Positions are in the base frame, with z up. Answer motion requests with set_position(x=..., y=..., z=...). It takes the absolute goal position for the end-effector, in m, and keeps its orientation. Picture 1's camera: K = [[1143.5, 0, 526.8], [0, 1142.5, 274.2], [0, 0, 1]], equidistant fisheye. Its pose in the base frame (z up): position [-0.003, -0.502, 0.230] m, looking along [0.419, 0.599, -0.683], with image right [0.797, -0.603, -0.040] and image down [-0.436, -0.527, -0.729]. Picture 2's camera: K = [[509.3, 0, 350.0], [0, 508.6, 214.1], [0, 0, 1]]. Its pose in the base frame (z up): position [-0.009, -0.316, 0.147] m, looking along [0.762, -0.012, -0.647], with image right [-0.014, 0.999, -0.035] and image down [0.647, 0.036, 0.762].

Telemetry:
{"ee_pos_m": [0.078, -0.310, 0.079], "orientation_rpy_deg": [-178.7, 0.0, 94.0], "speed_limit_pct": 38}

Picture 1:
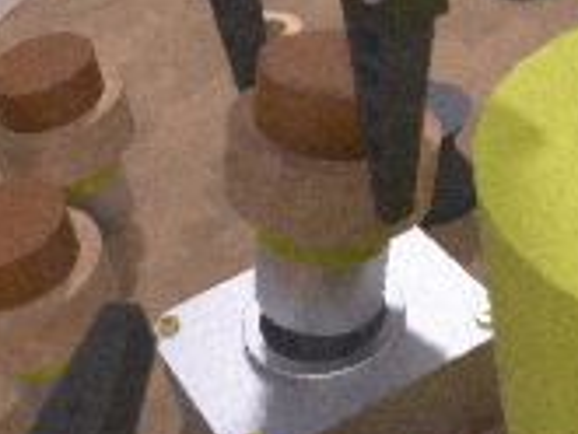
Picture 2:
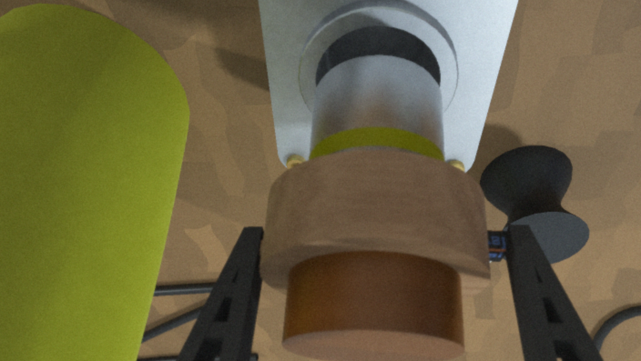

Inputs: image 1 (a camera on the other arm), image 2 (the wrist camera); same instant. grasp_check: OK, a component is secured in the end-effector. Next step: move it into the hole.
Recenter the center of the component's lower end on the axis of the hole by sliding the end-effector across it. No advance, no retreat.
set_position(x=0.078, y=-0.310, z=0.079)
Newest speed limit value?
38%
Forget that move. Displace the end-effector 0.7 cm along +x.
set_position(x=0.085, y=-0.310, z=0.079)
